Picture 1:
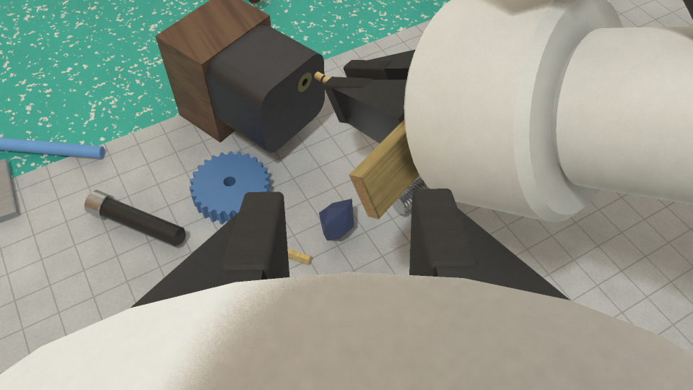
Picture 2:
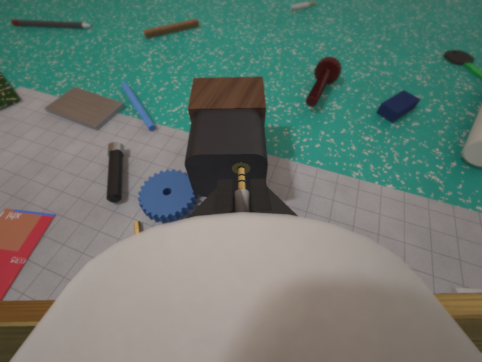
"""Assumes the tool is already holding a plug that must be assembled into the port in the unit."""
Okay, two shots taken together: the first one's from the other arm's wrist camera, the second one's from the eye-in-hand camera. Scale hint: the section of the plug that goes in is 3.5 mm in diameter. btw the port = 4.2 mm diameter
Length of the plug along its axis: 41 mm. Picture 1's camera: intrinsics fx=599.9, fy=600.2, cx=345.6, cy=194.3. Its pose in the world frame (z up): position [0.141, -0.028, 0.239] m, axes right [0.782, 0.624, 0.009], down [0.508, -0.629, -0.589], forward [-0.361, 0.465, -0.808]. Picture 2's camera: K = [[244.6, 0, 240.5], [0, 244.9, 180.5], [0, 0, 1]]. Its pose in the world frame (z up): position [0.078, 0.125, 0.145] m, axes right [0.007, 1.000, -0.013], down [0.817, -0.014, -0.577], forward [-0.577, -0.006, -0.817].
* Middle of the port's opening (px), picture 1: x=304, y=82
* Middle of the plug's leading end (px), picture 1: x=315, y=74
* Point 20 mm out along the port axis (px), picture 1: x=337, y=101
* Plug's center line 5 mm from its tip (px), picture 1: x=324, y=79
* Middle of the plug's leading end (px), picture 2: x=241, y=168
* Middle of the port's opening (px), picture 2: x=241, y=168
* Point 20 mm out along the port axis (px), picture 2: x=241, y=200
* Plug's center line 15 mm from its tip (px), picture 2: x=242, y=194
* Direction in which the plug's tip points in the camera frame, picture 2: [-0.01, -0.82, 0.57]
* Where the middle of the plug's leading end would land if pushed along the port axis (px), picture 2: x=241, y=158
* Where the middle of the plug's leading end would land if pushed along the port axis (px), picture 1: x=304, y=68

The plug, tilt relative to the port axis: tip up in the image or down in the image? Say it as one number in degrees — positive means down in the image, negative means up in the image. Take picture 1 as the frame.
0

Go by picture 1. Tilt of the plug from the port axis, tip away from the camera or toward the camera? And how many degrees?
Can't tell exactly from this view: somewhere between 15 deg toward and 17 deg away. A closer look or another angle would help.

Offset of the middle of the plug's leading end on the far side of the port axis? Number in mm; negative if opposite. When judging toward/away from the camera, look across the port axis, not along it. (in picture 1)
-6.6

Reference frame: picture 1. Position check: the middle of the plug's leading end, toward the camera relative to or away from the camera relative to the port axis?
Toward
